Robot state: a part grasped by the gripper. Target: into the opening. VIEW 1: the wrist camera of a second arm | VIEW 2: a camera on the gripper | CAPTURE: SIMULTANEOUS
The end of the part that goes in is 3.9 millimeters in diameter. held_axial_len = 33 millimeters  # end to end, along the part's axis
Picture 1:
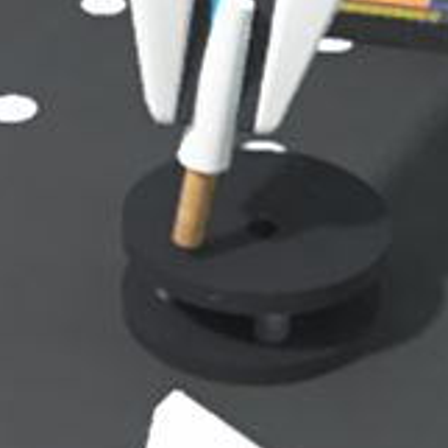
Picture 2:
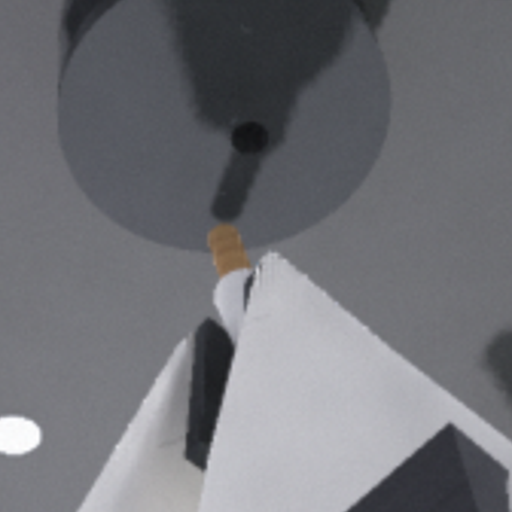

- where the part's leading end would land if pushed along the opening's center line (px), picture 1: [186, 255]
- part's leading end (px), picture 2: [223, 237]
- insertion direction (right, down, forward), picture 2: [-0.10, -0.70, 0.70]
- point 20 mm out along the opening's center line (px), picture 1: [273, 94]
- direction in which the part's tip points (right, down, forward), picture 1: [-0.15, 0.72, 0.68]
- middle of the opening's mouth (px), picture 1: [262, 228]
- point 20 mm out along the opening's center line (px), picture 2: [270, 247]
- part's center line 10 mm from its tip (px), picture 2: [239, 282]

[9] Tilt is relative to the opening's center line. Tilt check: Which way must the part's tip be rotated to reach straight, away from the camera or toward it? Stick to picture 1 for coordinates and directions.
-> The tip must be rotated 2° away from the camera.

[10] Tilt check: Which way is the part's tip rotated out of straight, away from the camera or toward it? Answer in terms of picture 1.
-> The tip is rotated 2° toward the camera.
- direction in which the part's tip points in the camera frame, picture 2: [-0.20, -0.61, 0.77]
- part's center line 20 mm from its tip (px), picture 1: [216, 101]
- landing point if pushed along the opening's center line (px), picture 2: [221, 224]
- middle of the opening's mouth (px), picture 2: [249, 138]

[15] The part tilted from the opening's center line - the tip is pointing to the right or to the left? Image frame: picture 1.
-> left

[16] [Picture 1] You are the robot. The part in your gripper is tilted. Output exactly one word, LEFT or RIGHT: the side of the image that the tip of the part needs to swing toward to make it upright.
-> RIGHT
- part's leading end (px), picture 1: [187, 239]
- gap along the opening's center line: 2.5 mm

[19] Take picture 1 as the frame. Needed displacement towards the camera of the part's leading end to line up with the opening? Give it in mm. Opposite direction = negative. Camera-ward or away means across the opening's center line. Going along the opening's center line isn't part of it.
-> -7.9

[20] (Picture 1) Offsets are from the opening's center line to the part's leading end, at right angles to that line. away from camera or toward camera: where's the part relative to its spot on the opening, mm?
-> toward camera, 7.9 mm

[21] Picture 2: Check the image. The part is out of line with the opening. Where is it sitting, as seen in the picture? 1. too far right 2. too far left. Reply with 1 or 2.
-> 2

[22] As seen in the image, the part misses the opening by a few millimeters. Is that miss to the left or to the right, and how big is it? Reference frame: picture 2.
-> To the left, 5.0 mm

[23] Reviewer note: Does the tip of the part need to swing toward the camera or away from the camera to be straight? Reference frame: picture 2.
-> The tip needs to swing 6° toward the camera.

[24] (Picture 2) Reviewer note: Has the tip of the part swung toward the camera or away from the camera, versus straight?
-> The tip has swung 6° away from the camera.

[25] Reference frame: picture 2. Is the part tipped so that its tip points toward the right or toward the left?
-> Its tip points toward the left.

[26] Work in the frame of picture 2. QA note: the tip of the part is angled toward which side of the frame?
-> Left
